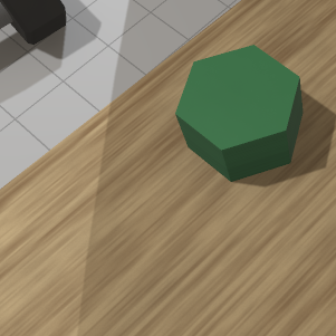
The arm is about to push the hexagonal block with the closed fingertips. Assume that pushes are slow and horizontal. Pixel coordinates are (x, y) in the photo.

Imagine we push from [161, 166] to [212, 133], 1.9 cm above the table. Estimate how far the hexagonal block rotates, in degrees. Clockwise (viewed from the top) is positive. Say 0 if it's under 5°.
0

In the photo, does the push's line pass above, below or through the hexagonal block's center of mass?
Through it

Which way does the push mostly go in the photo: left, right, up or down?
right
